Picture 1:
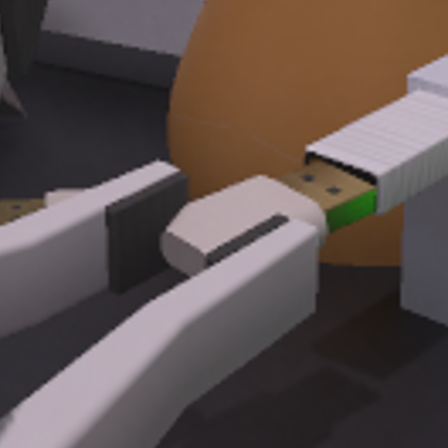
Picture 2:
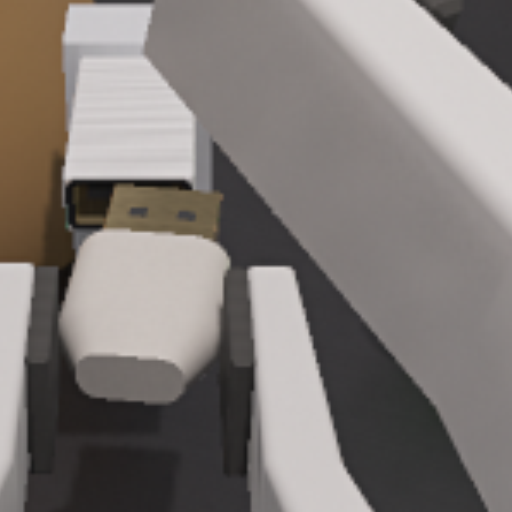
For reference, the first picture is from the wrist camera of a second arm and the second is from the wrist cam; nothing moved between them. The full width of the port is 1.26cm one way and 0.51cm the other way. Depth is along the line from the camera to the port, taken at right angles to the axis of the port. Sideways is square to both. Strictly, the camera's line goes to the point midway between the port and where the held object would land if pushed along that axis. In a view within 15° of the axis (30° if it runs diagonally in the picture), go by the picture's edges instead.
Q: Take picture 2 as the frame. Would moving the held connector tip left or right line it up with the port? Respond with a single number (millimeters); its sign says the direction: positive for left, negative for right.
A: 4
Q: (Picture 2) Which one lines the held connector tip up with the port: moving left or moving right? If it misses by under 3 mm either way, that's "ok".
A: left
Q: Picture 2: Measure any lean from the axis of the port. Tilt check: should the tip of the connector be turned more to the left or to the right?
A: left
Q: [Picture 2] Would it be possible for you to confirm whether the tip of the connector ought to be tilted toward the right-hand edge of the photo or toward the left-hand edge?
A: It ought to be tilted toward the left-hand edge.
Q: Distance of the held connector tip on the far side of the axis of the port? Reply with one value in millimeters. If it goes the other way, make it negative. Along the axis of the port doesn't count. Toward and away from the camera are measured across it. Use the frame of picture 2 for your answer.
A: -3
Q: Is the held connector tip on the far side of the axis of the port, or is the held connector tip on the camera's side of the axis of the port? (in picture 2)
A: camera's side
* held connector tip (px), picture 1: (347, 185)
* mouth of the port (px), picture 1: (340, 181)
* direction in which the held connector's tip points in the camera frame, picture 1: [0.70, -0.19, 0.69]
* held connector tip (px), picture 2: (167, 204)
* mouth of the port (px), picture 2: (129, 204)
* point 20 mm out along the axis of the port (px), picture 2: (121, 304)
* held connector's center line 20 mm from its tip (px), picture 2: (145, 307)
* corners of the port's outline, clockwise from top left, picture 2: (73, 185), (183, 184), (184, 222), (75, 223)
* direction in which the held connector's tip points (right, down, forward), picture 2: [0.12, -0.56, 0.82]
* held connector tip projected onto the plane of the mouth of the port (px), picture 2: (168, 185)
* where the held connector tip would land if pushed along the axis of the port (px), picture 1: (364, 176)
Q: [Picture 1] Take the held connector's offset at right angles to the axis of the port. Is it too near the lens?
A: Yes
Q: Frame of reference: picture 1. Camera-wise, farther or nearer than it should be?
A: Nearer
